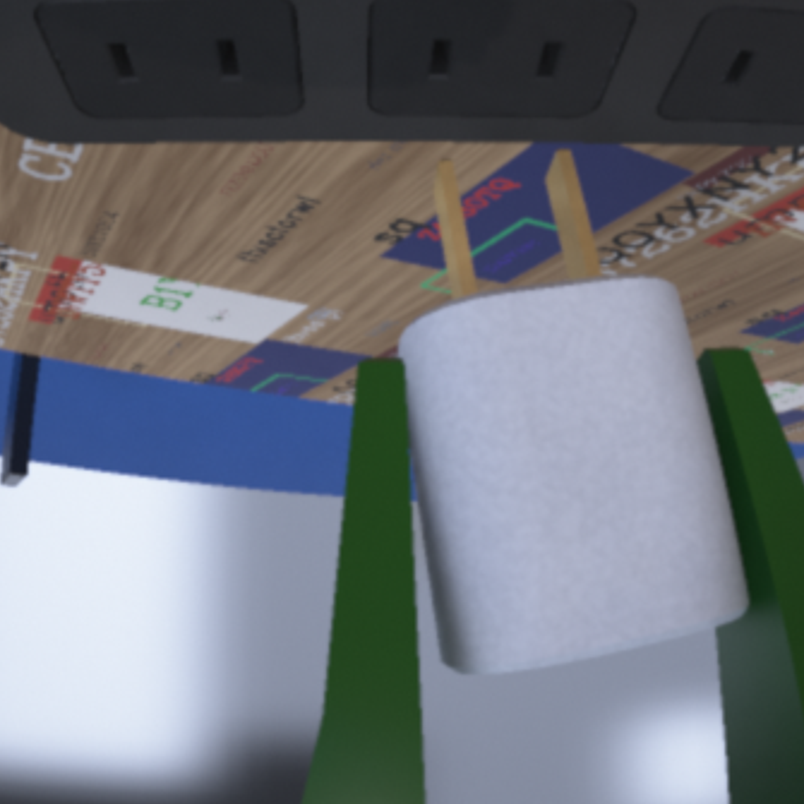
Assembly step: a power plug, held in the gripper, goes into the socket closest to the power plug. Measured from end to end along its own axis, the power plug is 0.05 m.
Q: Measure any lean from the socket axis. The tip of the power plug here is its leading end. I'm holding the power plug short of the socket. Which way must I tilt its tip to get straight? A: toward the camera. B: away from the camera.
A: B

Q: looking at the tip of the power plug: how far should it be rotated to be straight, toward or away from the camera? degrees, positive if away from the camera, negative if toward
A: +2°

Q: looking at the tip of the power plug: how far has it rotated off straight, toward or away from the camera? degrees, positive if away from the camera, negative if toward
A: -2°

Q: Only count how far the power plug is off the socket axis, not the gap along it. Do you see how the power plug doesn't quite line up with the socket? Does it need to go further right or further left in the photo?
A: It needs to go further right.

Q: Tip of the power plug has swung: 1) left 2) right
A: 1
